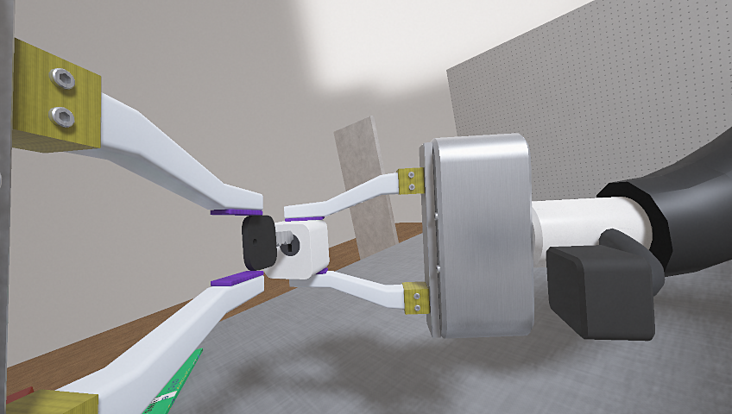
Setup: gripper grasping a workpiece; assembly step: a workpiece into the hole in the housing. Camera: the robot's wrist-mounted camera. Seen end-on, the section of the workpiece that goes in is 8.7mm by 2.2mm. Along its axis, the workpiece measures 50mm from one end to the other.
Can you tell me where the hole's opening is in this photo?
(289, 244)

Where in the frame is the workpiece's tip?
(291, 237)

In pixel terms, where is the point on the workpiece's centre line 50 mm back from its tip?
(246, 243)

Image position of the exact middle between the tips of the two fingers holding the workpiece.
(254, 242)

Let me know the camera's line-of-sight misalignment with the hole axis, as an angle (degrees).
32°

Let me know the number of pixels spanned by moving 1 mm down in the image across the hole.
1.6

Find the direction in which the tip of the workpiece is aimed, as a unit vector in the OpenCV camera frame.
[0.18, 0.04, 0.98]

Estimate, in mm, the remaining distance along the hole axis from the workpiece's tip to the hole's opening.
0.4 mm

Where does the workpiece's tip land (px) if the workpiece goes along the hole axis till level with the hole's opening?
(292, 237)

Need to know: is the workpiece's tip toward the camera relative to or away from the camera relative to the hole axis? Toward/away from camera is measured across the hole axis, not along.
toward

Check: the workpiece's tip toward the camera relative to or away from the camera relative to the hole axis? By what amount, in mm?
toward, 3.4 mm

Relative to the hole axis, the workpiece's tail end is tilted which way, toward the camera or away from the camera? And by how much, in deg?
toward, 7°

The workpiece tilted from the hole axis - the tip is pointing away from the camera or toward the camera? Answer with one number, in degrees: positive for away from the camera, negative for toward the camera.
7

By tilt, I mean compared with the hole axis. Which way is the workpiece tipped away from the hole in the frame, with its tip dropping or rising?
dropping

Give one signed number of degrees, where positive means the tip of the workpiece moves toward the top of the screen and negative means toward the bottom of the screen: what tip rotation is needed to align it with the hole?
4

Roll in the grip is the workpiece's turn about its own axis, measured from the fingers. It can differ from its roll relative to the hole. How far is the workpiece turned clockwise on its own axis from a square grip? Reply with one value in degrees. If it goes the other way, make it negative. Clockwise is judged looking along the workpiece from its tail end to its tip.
-3
